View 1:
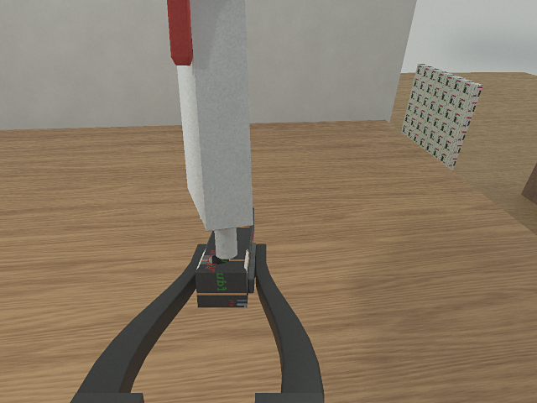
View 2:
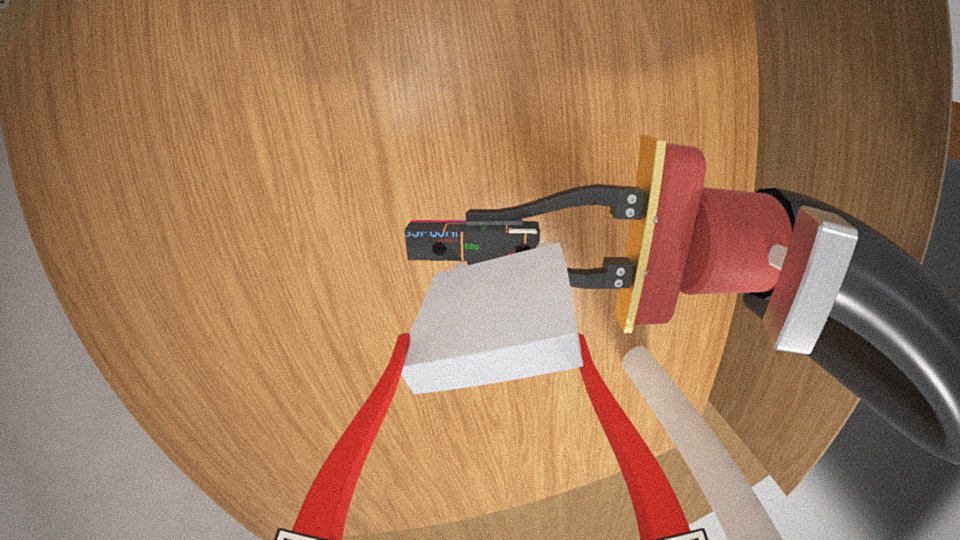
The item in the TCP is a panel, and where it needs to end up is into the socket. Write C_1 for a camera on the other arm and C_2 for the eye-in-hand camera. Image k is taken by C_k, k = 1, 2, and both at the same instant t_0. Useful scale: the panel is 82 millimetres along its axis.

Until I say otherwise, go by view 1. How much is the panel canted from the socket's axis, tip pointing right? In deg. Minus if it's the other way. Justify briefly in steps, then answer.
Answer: Tip at x=216, y=234
50 mm back along its center line: x=207, y=111
If it were straight, that would be at x=209, y=111
The difference has a component of 2.2 px left
At about 2.69 px/mm, that's 2.2 / 2.69 = 0.8 mm
Its back end leans asin(0.8 / 50) = 1° that way, so its tip points right
So: +1

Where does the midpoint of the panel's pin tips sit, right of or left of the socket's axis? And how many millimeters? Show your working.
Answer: Tip at x=216, y=234, socket at x=226, y=235
Gap along the axis ≈ 5.6 mm
Pushed straight in, it lands at x=216, y=246
Its miss has a component of 10.3 px left
Scale that way ≈ 2.29 px/mm
Offset = 10.3 / 2.29 = 4.5 mm
So: 4.5 mm left

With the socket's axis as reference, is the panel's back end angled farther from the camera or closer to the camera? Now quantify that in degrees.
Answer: 3° farther

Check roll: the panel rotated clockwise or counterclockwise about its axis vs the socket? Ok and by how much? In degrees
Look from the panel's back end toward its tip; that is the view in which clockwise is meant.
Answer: 18° counterclockwise

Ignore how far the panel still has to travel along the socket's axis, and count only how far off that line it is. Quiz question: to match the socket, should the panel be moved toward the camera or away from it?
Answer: Away from it

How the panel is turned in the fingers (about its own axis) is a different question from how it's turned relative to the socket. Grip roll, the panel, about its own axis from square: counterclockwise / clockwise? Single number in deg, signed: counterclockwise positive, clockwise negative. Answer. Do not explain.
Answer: +18
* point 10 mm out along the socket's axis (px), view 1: x=225, y=215
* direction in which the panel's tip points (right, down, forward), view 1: [0.02, 0.96, 0.26]
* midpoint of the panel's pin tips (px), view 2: x=501, y=259
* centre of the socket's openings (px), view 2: x=480, y=249
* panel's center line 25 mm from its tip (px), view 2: x=498, y=283
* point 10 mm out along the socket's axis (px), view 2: x=479, y=257
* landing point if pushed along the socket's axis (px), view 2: x=501, y=254

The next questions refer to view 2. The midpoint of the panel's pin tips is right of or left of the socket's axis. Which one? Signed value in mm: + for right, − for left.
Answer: +11.7

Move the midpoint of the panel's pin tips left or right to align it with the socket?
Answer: left

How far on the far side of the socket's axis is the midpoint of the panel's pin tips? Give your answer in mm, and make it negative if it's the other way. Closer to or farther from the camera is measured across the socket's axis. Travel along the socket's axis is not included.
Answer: +1.7
